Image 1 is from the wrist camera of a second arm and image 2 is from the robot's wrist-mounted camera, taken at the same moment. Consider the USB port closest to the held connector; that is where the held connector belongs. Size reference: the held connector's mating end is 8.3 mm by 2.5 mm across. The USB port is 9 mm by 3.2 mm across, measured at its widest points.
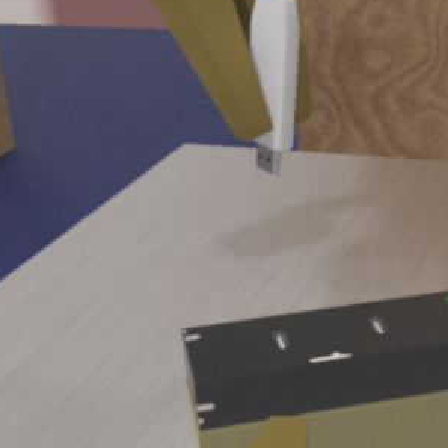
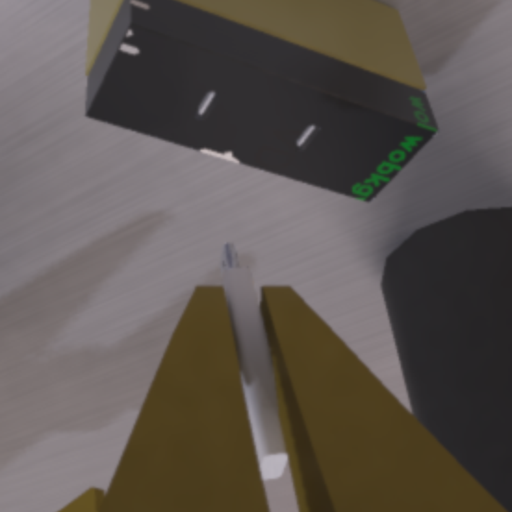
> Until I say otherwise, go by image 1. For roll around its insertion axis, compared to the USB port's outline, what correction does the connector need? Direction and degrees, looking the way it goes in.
Clockwise 23°
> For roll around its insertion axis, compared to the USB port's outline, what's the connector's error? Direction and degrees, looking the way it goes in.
Counterclockwise 23°
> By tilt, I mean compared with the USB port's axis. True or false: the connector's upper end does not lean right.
false
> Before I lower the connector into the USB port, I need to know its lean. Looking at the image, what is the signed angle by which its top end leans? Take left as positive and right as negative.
-6°
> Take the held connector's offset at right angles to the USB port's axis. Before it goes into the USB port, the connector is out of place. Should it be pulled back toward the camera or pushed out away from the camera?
Pulled back
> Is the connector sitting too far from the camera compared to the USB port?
Yes
